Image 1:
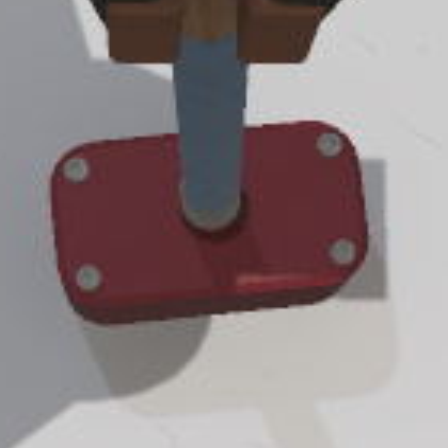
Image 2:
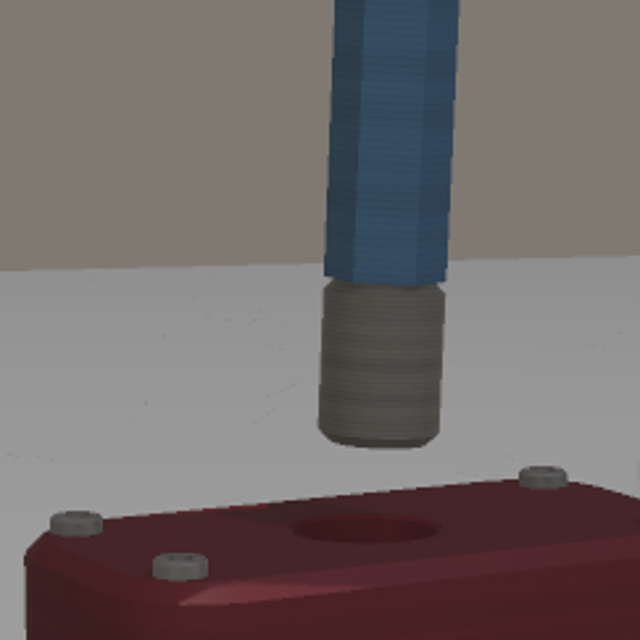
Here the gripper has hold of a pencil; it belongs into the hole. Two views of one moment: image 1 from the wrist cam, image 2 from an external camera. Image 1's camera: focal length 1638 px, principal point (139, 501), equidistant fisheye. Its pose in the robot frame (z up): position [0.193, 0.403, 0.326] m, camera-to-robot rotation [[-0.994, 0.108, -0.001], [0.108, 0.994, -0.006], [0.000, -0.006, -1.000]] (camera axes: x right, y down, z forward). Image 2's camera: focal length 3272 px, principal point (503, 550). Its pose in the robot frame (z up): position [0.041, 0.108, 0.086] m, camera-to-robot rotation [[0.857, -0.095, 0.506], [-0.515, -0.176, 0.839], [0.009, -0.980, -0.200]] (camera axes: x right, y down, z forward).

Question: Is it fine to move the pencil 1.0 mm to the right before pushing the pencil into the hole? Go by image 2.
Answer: Not yet. That move goes the wrong way. Swing the pencil's upper end 2° to the left, pivoting on its leading end. Move the pencil 1.0 mm to the left. Then slide it straight in.
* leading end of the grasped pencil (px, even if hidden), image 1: (210, 202)
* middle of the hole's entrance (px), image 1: (215, 208)
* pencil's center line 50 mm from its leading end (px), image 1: (209, 138)
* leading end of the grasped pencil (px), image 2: (377, 441)
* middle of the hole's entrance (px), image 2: (365, 528)
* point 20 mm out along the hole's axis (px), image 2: (366, 295)
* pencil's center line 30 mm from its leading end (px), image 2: (393, 87)
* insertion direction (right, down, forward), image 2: [-0.01, 0.98, 0.20]
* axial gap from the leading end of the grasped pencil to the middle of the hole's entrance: 7.4 mm
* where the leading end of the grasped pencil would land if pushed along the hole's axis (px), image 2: (377, 526)
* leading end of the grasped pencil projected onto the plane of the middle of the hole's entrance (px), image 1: (208, 209)
